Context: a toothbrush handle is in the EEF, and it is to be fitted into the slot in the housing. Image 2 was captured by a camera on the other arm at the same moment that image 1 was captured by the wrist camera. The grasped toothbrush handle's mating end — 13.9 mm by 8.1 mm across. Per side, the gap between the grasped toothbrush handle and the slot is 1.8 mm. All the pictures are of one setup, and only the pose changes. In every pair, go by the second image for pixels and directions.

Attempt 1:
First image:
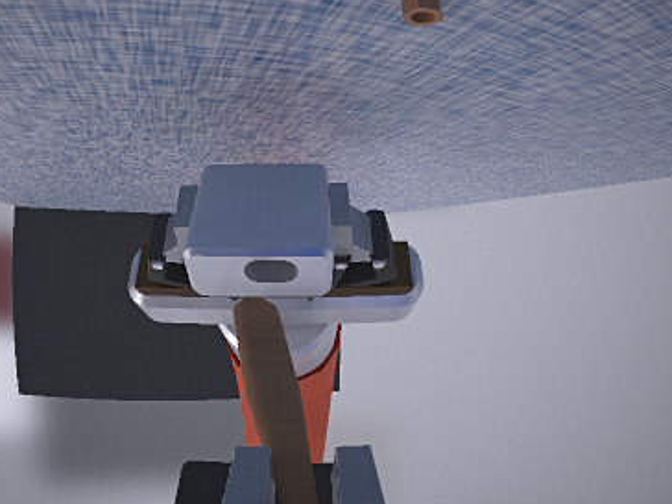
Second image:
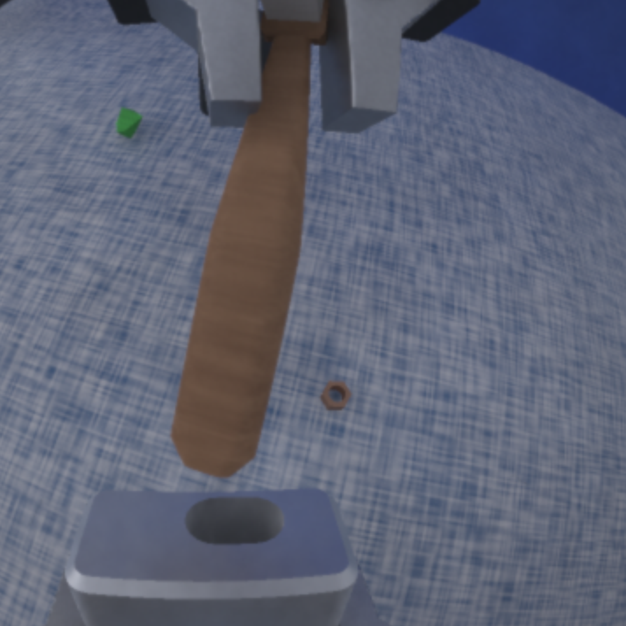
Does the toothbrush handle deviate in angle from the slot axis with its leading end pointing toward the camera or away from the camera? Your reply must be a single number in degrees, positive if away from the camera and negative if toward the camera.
-16

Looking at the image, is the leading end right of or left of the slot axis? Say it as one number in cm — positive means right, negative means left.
-0.46

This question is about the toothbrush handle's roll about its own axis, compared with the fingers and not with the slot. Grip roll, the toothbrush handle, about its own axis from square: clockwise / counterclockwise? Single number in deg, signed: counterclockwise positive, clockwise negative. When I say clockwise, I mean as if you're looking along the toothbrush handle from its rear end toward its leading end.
-18
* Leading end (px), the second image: (207, 467)
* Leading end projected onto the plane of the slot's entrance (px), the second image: (208, 520)

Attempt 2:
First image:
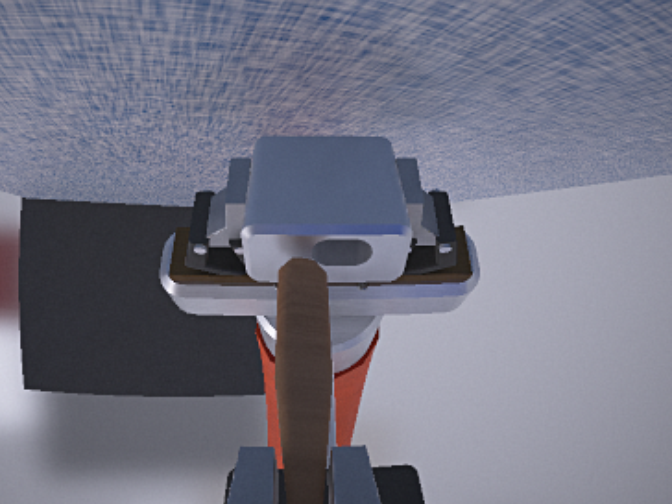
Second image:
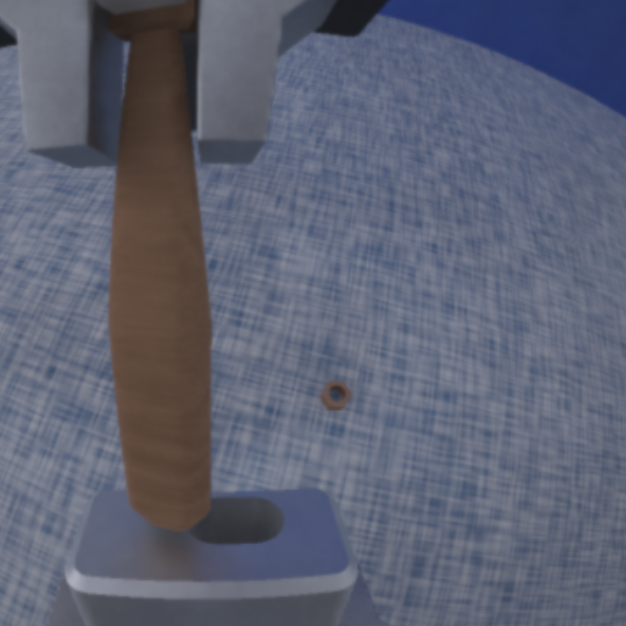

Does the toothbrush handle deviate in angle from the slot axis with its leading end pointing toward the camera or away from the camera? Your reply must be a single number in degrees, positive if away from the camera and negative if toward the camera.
0

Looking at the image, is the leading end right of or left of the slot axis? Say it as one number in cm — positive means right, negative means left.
-1.11

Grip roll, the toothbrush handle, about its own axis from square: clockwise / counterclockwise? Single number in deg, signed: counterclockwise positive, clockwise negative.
-16
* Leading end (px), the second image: (170, 518)
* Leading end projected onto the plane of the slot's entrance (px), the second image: (171, 527)

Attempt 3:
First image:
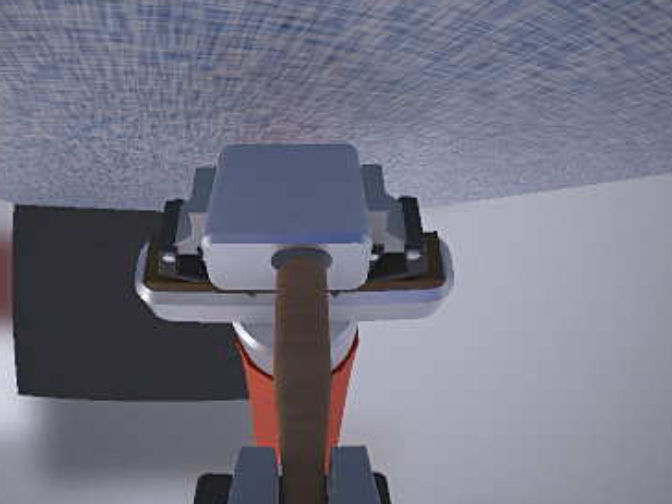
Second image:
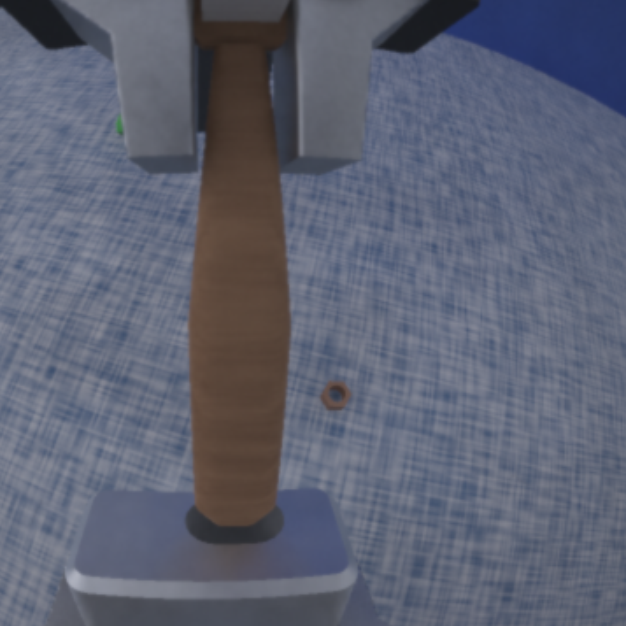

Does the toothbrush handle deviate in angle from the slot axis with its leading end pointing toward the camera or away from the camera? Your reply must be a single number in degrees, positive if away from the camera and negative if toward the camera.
0

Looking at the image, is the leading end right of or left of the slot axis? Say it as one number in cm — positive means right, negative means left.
0.00

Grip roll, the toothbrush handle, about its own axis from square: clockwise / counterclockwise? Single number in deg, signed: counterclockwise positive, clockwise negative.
0
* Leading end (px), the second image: (235, 516)
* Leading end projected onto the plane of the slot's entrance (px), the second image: (234, 519)
